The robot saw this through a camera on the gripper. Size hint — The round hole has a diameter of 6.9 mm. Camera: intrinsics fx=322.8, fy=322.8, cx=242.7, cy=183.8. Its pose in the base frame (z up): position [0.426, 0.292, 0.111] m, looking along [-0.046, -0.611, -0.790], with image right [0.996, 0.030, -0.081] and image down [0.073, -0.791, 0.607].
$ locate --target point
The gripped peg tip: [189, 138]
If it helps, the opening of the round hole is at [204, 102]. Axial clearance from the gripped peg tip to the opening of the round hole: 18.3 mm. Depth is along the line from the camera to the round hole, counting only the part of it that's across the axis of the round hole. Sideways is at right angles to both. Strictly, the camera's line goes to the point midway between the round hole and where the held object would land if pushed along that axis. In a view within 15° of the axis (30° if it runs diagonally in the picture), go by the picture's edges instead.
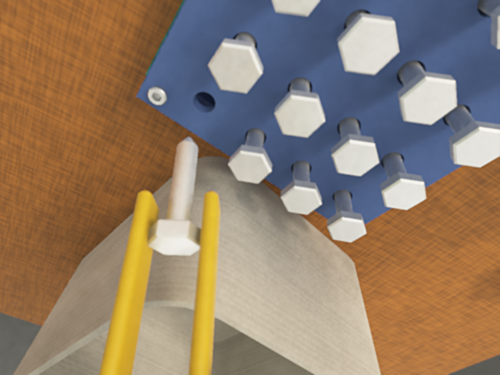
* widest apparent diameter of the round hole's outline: 23 px
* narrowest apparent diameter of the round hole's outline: 20 px
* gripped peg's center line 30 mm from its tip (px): [174, 246]
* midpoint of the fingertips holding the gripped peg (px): [181, 200]
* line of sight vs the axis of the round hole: 31 degrees
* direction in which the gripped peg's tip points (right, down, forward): [0.01, -0.84, 0.54]
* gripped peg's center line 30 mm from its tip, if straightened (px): [149, 224]
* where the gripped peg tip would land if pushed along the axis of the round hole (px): [204, 105]
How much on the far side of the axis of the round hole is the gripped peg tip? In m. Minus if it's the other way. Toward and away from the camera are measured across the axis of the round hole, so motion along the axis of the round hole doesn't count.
+0.0008
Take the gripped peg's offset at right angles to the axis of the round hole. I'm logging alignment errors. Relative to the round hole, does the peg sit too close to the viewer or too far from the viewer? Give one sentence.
It sits too far from the viewer.
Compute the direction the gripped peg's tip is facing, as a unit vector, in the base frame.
[-0.08, 0.34, -0.94]
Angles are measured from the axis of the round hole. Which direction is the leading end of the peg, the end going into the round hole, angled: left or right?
left
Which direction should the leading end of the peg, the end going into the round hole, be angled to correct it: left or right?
right
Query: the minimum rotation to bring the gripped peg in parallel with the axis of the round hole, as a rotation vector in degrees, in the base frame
[-16, -7, -1]
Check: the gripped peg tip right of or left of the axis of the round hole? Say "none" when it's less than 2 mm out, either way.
none
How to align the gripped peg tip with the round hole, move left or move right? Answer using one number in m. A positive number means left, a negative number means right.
+0.0004
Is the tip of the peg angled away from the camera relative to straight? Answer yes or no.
no
